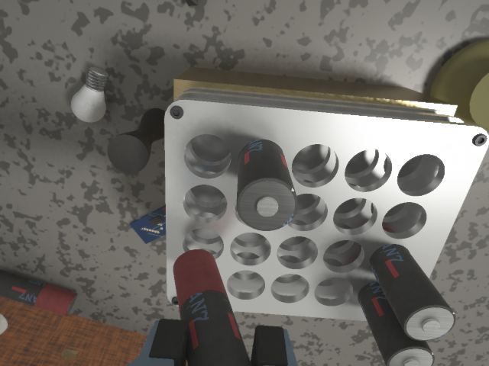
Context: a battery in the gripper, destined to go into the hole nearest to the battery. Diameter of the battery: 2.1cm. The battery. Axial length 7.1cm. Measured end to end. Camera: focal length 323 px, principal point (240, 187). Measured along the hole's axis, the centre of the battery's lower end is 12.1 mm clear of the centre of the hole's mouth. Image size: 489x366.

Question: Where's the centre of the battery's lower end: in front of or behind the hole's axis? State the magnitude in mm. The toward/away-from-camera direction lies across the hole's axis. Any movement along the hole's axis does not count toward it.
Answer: behind, 4 mm
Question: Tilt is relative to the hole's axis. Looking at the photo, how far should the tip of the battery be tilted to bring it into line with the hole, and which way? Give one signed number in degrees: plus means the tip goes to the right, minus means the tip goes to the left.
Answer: 17°
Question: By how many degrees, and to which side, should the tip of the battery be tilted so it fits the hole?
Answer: 17° to the right
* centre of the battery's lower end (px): (194, 266)
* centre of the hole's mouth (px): (203, 245)
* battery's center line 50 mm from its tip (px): (217, 355)
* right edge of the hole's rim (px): (223, 249)
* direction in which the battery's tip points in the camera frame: [-0.28, -0.43, 0.86]
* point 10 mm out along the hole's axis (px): (200, 257)
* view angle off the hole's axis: 37°
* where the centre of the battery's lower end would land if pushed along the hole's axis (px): (197, 251)
